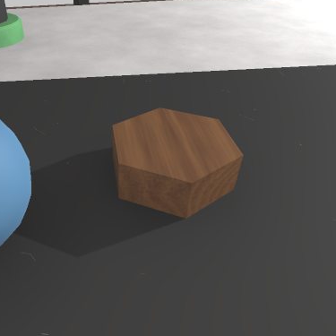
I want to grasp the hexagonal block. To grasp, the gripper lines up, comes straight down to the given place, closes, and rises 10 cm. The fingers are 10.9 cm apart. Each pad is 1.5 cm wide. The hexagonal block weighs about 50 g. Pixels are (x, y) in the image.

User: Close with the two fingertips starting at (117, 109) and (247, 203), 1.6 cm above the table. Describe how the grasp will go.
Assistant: It's held firmly, and lifts cleanly.
